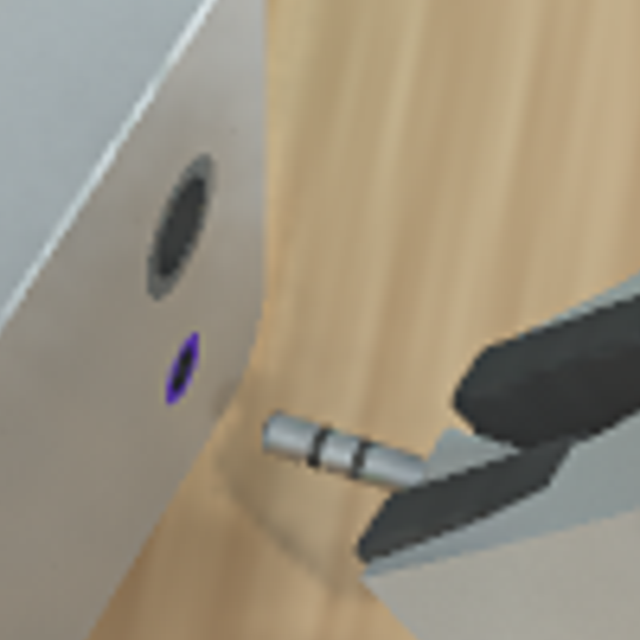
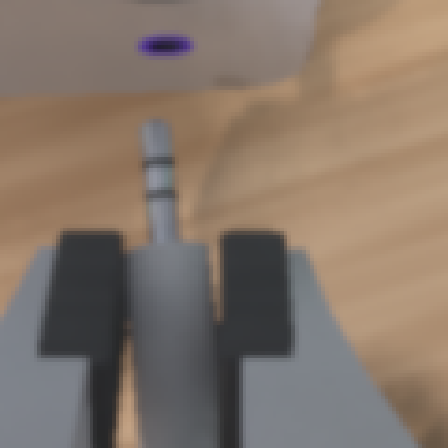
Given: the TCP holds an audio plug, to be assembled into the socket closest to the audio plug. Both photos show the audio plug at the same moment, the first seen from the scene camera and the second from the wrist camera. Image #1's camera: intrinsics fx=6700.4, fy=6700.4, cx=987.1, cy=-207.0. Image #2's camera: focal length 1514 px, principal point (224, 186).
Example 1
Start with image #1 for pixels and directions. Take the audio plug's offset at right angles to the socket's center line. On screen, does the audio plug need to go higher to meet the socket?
Yes
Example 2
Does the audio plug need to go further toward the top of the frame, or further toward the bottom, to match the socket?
Further toward the top
